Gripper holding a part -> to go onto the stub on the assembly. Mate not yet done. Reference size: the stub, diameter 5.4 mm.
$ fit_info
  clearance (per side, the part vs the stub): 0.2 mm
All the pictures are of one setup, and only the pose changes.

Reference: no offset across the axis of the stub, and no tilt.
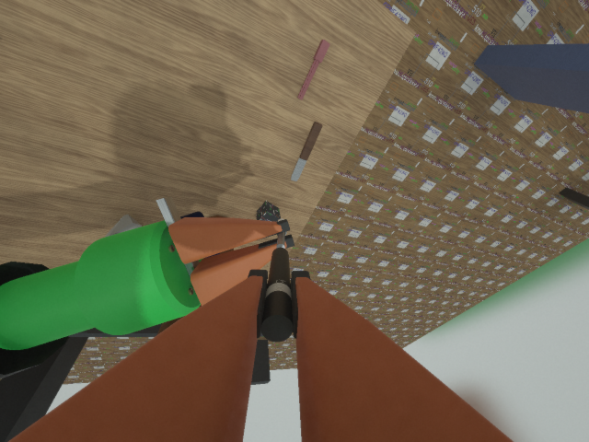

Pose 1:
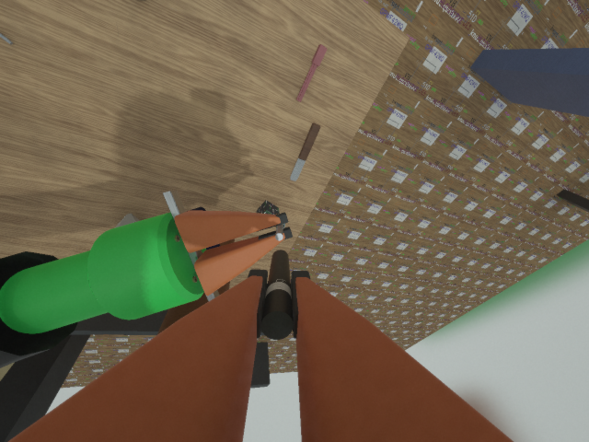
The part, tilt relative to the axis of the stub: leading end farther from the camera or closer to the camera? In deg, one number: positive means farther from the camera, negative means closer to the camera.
2

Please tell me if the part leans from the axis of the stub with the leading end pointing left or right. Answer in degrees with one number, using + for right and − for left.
0

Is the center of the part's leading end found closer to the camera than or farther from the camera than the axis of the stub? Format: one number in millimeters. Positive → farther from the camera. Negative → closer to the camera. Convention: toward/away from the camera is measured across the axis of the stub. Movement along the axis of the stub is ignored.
5.7

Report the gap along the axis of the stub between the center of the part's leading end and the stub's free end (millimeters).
22.8

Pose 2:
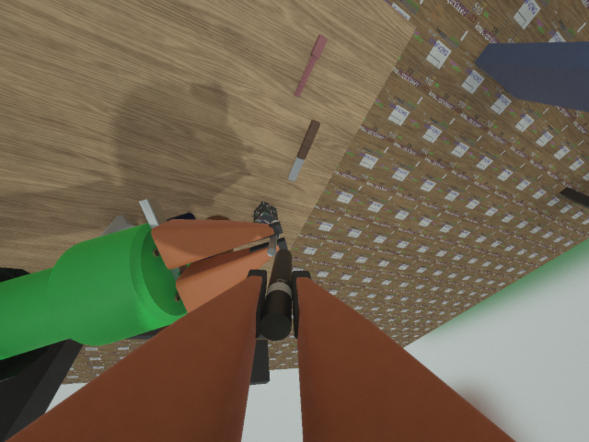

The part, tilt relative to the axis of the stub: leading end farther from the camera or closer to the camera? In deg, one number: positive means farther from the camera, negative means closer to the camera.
2

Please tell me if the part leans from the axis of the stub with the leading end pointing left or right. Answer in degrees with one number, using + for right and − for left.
3

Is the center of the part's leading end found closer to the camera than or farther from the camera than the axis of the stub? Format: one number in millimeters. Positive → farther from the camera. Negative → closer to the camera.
0.6

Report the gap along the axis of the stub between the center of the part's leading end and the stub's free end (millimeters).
3.7

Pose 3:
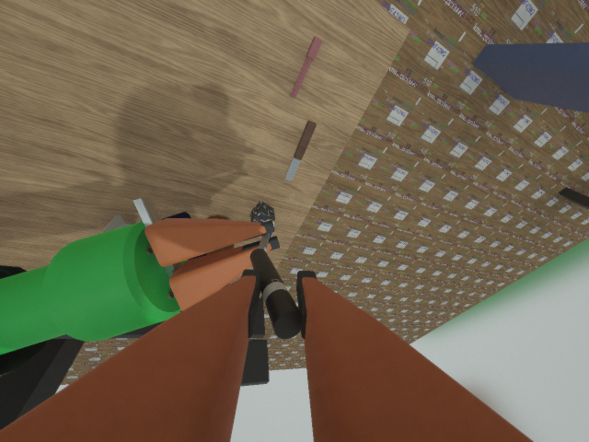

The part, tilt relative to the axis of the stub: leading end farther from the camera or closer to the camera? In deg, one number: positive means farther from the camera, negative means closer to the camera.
5

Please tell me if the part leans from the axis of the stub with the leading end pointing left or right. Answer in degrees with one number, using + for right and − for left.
-16

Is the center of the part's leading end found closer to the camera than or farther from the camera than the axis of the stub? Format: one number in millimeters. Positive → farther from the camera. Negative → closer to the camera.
0.8

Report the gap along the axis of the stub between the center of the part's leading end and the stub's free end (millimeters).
8.5
